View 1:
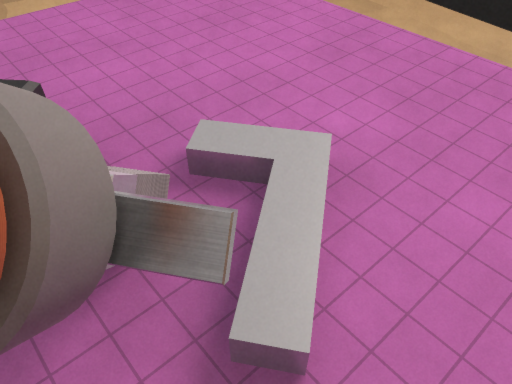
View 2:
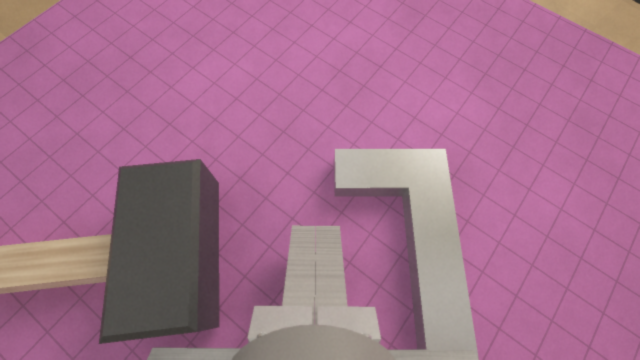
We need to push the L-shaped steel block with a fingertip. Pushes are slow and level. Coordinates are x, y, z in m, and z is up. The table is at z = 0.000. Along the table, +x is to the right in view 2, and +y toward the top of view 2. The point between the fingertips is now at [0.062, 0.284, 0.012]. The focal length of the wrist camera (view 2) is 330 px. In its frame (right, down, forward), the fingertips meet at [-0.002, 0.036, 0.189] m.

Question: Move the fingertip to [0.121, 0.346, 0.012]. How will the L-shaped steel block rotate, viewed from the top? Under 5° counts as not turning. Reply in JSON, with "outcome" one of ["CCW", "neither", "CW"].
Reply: {"outcome": "CW"}
